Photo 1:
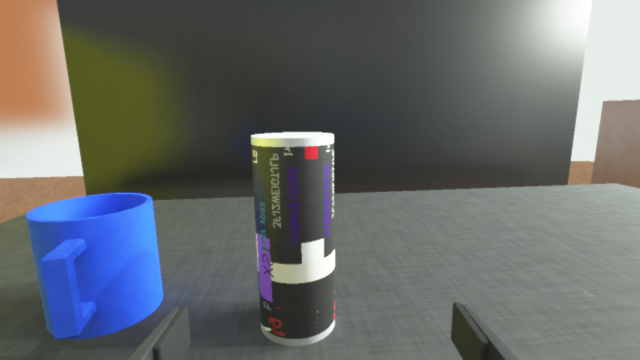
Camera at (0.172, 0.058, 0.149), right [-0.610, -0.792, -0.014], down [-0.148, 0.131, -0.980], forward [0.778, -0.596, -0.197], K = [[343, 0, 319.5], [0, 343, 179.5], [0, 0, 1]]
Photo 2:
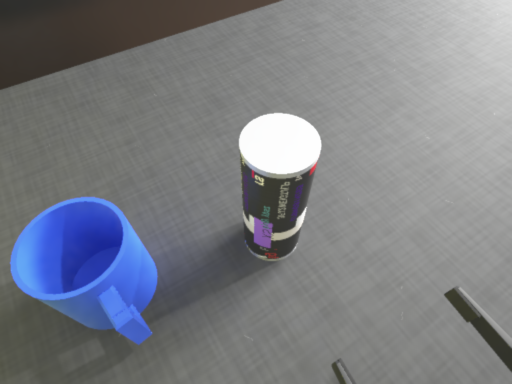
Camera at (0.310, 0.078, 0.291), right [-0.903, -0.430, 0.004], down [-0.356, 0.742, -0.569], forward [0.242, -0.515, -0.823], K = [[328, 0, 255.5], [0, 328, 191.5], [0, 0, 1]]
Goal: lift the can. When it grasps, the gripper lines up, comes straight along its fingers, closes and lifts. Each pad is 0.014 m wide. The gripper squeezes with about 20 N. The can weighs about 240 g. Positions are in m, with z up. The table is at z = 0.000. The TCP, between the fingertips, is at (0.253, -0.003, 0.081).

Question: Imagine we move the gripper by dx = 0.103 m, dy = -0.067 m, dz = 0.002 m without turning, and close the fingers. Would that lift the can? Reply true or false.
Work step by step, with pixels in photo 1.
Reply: Open fingertips: (242, 211) and (369, 209)
Their height above the table: 0.083 m
Way in: clear.
The fingers overlap it by 0.027 m from their tips.
Width at the pads: 0.052 m
Once gripped, the pads press on it head-on.
Weight: about 240 g
Center of mass: (295, 233)
The pads can hold that.
Answer: true

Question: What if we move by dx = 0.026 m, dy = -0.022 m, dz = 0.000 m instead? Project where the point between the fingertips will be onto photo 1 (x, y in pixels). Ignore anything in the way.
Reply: (323, 273)

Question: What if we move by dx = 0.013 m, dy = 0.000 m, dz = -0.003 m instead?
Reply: (298, 314)

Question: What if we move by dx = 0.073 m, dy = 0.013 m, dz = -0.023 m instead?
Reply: (208, 302)

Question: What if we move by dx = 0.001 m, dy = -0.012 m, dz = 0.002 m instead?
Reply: (346, 303)

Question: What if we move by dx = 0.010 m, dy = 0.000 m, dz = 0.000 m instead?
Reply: (303, 308)

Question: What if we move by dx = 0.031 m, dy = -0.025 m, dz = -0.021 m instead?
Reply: (322, 311)
